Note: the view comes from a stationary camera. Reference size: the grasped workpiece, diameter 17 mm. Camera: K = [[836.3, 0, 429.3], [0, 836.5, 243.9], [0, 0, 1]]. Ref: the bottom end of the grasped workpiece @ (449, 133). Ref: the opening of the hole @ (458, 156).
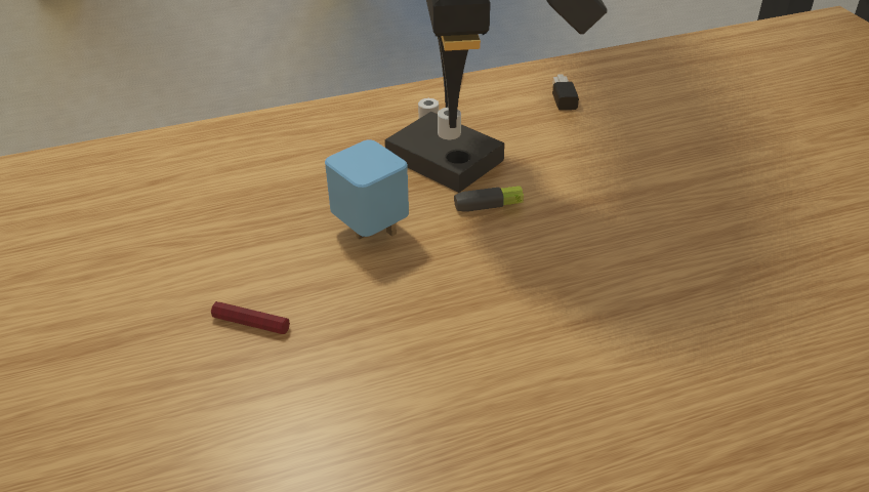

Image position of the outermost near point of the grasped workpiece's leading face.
(449, 139)

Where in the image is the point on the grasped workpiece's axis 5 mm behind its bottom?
(449, 127)

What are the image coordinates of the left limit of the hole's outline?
(446, 156)

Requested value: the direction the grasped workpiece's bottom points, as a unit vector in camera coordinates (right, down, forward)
[0.01, 0.77, 0.64]

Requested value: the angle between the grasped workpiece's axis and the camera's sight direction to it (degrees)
58 deg

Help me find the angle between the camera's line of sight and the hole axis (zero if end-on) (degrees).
56 deg

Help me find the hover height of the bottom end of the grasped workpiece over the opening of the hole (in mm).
18.0 mm

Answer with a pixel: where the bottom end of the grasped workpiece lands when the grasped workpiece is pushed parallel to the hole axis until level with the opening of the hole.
(449, 154)

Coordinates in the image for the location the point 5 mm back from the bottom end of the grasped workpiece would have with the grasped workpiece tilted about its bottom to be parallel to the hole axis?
(449, 127)

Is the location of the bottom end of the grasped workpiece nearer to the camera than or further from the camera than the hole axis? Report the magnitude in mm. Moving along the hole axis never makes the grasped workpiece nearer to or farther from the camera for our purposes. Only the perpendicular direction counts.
further, 3.1 mm

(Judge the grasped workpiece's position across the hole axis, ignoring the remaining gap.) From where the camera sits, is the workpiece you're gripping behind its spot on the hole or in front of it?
Behind
